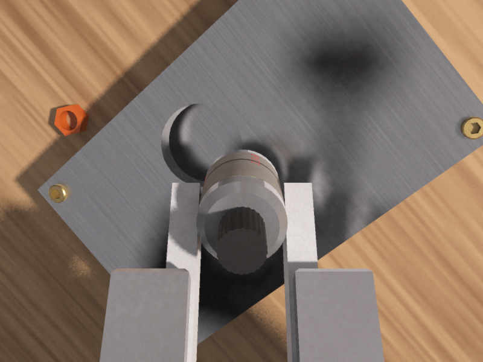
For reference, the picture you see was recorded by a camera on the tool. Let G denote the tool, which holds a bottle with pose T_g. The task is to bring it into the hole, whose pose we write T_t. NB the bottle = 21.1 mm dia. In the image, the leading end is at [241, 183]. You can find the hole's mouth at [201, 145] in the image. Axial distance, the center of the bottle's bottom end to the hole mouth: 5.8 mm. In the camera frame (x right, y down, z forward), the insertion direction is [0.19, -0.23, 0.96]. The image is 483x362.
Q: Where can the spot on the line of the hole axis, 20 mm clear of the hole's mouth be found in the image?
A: [180, 157]
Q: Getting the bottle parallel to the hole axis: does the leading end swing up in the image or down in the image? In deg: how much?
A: Down, 6°
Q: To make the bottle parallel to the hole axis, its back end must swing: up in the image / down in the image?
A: Up
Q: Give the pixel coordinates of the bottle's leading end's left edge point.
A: [212, 183]
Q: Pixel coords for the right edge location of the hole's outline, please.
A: [242, 147]
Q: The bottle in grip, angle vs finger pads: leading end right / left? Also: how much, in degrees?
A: 0°
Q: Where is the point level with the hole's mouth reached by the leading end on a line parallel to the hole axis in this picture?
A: [245, 179]
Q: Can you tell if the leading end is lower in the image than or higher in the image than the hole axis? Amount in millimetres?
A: Lower, 10 mm
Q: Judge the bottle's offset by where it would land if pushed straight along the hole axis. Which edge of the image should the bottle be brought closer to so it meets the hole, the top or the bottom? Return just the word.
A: top
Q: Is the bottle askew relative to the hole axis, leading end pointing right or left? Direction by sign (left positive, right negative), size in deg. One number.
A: 11
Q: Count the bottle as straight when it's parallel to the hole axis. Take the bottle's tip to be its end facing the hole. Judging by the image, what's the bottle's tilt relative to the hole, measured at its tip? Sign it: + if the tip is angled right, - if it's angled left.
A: -11°
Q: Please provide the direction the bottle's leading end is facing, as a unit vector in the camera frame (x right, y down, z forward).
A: [0.00, -0.33, 0.94]
